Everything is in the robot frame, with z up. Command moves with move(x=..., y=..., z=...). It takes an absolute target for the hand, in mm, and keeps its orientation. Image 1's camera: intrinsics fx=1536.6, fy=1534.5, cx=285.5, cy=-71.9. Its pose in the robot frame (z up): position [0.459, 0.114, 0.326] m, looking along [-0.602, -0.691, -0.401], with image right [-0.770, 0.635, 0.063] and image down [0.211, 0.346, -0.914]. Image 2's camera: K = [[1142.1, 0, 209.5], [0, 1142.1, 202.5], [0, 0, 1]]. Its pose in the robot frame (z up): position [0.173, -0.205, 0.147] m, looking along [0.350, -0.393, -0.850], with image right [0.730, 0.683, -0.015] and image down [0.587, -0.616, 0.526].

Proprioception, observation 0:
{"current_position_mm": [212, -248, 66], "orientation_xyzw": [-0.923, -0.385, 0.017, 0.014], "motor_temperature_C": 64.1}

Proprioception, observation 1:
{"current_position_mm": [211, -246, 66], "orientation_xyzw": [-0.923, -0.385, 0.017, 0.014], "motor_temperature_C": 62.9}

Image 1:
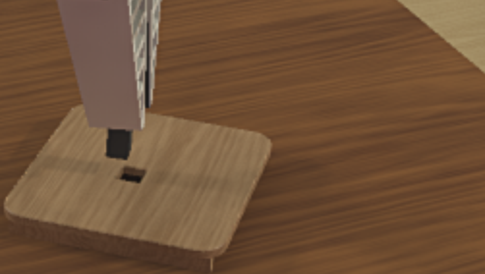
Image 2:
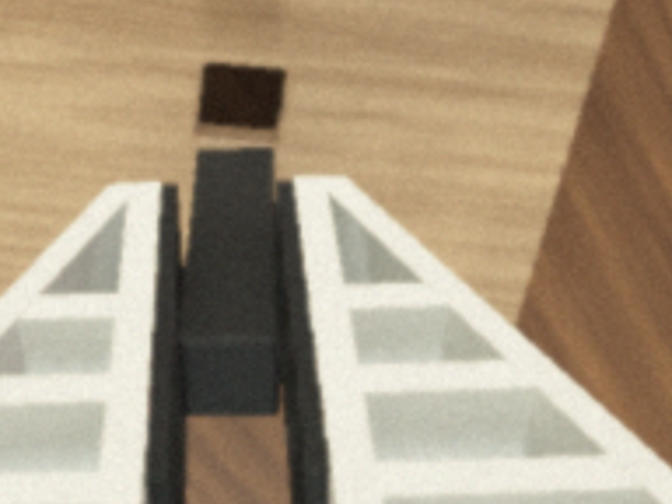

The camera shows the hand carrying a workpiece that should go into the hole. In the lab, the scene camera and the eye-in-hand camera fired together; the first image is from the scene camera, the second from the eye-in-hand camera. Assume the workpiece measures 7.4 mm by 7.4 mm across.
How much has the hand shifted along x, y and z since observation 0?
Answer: [-1, 2, 0]
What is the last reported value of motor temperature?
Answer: 62.9 C
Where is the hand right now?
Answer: [211, -246, 66]
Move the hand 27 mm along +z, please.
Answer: move(x=211, y=-246, z=93)
